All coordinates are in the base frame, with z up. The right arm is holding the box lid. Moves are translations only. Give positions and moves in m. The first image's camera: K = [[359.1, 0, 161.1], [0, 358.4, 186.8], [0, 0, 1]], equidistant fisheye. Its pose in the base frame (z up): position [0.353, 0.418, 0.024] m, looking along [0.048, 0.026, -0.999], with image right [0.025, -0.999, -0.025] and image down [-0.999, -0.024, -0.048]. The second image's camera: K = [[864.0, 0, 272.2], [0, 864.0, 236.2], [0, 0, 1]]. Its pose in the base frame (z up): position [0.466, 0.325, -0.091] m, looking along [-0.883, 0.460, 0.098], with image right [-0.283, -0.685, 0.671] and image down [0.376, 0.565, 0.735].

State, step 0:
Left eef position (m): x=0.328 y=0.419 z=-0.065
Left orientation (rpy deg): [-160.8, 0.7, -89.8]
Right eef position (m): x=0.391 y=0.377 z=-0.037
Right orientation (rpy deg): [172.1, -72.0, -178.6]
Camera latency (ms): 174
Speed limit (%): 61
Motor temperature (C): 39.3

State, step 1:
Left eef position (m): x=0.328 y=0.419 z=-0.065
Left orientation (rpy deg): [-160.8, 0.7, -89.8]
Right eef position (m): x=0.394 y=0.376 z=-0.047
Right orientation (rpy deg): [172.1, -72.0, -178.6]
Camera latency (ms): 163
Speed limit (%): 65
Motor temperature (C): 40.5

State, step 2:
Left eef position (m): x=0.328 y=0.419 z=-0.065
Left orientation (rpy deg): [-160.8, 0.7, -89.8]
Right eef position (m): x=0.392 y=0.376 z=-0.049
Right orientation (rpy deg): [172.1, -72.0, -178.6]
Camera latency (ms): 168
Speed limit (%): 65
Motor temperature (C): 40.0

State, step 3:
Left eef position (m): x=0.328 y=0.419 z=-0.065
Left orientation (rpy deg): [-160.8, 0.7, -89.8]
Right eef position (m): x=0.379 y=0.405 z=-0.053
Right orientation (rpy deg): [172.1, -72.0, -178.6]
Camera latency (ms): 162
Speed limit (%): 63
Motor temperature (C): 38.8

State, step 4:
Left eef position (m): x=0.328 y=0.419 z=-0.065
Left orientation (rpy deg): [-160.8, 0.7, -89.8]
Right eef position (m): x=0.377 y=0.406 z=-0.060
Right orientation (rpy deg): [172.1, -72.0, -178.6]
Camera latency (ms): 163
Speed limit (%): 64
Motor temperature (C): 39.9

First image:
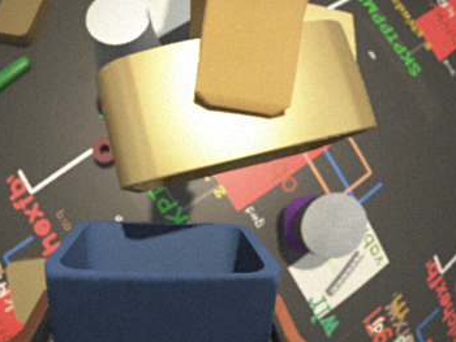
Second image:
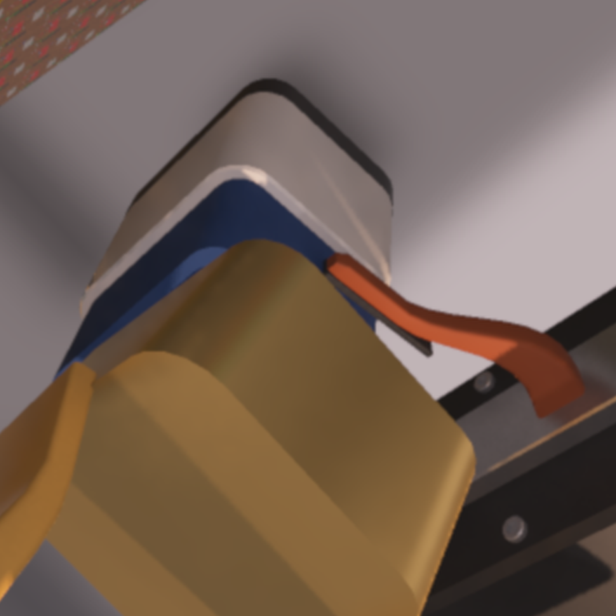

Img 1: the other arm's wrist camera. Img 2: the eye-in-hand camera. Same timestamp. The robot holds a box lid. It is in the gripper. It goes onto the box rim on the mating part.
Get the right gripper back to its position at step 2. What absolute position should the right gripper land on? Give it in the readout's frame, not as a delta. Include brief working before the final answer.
Now at x=0.377 y=0.406 z=-0.060
Move by x=0.015 y=-0.030 z=0.011
x: 0.377 + 0.015 = 0.392
y: 0.406 - 0.030 = 0.376
z: -0.060 + 0.011 = -0.049
Answer: x=0.392 y=0.376 z=-0.049

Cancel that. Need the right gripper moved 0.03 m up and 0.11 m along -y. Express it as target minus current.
x=0.000 y=-0.110 z=0.030

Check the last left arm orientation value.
[-160.8, 0.7, -89.8]
